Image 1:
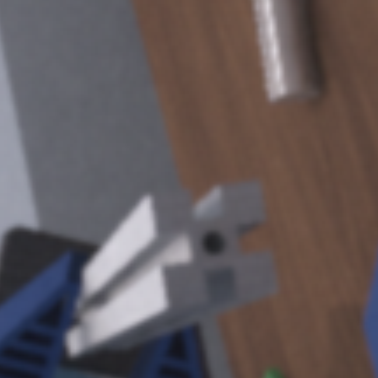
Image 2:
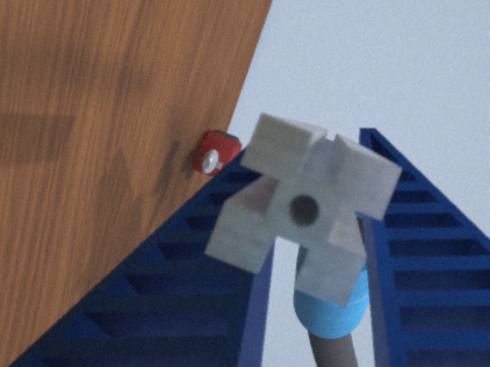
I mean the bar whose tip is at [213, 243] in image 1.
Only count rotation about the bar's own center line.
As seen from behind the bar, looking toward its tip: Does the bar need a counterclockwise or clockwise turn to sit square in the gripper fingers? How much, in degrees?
counterclockwise, 22°
